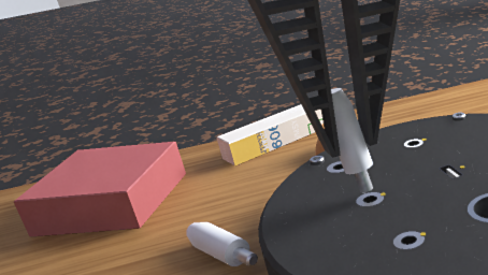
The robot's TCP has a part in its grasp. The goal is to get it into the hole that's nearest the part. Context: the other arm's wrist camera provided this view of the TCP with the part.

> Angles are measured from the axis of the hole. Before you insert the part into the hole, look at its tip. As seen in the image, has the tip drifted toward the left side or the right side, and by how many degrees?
The right side, 8 degrees

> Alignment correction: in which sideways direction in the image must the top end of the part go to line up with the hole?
Right

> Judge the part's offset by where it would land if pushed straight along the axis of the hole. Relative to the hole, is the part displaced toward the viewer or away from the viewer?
Away from the viewer

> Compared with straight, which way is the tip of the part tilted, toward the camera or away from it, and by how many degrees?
Toward the camera, 7°
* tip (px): (367,191)
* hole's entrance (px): (370,199)
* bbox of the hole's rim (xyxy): [362, 195, 377, 202]
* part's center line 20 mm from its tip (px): (351,147)
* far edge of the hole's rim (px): (369,195)
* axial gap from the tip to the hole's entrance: 3.0 mm
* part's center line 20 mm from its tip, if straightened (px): (359,147)
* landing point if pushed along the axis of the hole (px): (368,197)
